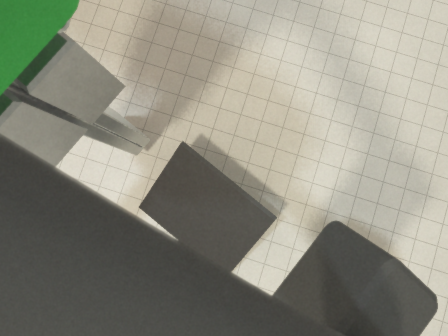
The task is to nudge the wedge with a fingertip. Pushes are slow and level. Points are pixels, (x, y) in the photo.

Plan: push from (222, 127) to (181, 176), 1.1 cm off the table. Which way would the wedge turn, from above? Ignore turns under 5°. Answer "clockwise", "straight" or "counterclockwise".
counterclockwise
